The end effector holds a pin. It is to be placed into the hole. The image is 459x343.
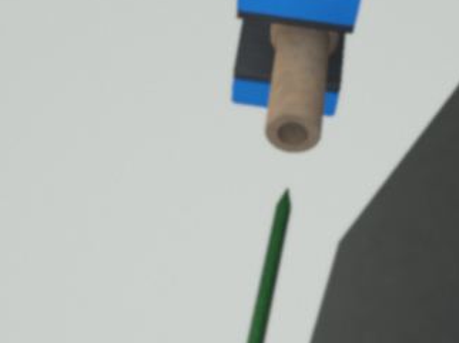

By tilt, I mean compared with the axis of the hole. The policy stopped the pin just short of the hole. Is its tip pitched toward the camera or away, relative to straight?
Its tip is pitched toward the camera.
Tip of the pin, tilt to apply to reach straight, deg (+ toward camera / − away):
-3°
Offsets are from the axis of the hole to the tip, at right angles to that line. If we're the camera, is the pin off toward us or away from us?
toward us
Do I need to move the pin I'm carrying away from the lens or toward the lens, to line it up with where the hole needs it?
I need to move it away from the lens.
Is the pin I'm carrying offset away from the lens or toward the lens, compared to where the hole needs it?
It's offset toward the lens.
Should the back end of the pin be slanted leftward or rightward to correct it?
It should be slanted rightward.
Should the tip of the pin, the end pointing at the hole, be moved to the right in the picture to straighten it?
No
